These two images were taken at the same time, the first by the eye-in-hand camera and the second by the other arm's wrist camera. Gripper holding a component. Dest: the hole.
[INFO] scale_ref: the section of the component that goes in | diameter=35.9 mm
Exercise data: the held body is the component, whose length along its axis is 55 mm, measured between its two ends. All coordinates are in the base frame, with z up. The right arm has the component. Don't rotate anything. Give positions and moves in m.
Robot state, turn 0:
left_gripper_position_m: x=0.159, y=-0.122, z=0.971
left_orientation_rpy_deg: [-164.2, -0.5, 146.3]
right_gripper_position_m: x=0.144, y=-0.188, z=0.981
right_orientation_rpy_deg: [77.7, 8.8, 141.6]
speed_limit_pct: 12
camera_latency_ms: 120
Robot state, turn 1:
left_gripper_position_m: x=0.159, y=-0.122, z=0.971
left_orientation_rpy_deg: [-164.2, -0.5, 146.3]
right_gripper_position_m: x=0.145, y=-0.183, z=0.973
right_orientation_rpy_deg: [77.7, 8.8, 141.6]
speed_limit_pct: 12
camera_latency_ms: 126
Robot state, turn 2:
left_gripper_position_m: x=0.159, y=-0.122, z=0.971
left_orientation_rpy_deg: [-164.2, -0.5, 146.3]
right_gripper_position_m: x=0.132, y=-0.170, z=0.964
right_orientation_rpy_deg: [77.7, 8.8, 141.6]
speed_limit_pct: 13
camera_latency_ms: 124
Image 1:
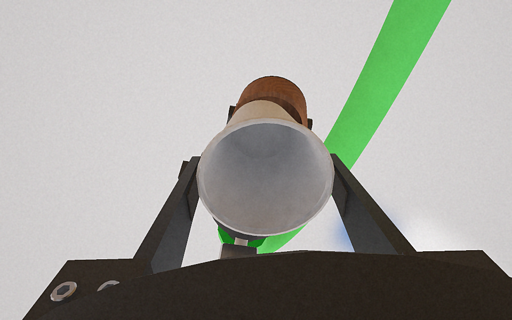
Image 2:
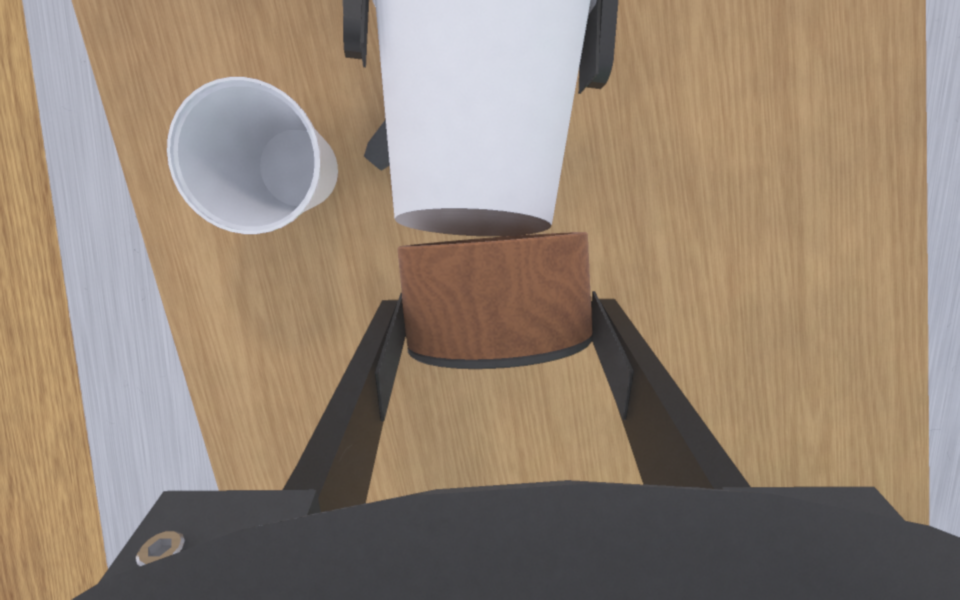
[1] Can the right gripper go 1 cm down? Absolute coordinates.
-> x=0.132, y=-0.170, z=0.954
